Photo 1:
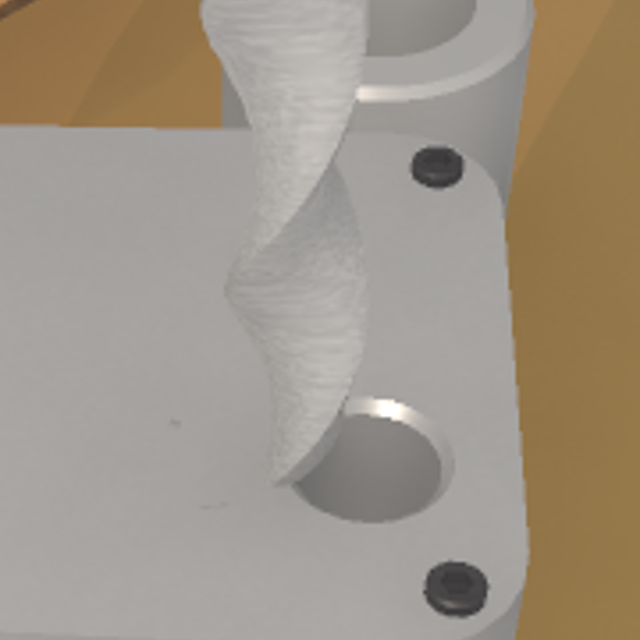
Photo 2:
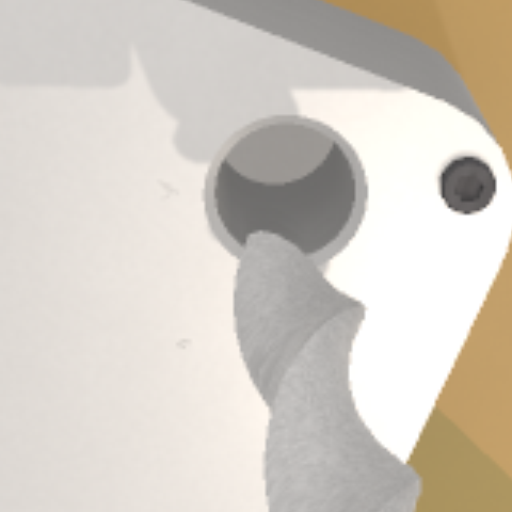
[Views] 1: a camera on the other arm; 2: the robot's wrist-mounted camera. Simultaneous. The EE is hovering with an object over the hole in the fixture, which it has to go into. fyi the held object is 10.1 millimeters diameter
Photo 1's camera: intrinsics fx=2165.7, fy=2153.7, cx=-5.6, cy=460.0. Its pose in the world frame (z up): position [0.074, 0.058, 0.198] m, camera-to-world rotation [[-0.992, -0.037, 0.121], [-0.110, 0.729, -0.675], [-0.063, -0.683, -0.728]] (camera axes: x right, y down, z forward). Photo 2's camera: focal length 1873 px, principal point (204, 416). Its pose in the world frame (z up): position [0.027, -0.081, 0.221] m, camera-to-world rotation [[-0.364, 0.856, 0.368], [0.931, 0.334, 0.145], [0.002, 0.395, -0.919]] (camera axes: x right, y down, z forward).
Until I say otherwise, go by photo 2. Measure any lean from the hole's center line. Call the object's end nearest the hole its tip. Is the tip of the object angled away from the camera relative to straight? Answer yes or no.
no

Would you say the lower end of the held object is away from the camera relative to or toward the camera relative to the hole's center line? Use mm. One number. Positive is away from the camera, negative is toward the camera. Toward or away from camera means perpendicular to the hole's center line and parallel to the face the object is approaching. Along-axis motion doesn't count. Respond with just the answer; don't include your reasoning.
5.5

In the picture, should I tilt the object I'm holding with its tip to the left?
No

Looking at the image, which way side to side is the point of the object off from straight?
Left
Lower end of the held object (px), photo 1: (303, 439)
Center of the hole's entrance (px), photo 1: (367, 458)
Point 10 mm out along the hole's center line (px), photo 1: (375, 367)
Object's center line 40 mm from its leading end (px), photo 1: (285, 37)
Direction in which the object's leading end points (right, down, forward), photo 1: [0.14, 0.61, 0.78]
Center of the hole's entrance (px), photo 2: (285, 195)
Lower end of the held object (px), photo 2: (289, 277)
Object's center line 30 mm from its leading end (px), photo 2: (337, 465)
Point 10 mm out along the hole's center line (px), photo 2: (291, 233)
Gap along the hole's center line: 4.3 mm
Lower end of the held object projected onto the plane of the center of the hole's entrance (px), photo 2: (287, 260)
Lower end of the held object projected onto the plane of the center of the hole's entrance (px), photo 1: (301, 477)
